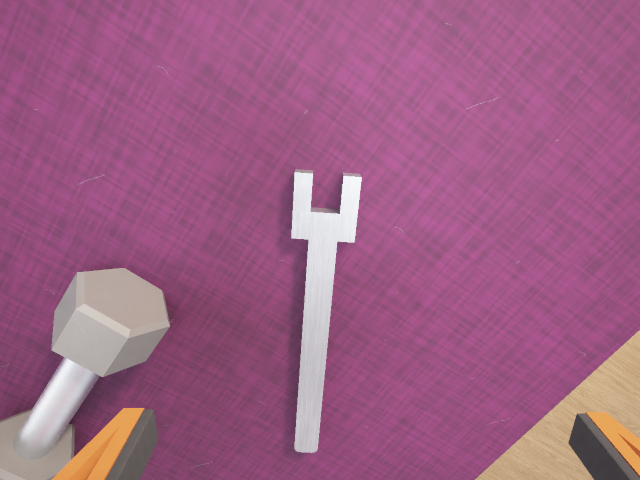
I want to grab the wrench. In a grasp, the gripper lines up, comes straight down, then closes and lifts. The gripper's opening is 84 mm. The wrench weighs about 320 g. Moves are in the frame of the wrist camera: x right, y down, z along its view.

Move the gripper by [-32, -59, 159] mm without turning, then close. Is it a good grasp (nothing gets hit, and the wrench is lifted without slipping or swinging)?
No
